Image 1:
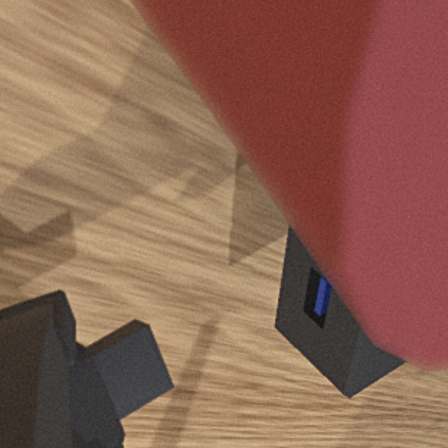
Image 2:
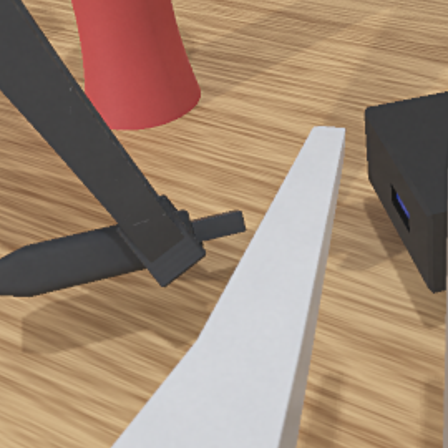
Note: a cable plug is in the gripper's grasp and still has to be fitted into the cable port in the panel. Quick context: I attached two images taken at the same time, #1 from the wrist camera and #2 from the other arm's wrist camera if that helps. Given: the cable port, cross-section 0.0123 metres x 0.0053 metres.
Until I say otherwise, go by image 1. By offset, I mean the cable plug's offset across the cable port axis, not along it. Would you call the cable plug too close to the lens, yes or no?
Yes
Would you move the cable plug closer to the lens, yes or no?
No
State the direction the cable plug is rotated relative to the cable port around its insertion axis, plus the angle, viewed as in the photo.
counterclockwise, 33°
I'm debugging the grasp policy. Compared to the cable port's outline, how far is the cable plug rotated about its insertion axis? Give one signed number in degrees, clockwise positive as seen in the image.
-33°
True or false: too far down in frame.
False
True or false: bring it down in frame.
True
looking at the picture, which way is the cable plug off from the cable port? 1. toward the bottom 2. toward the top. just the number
2
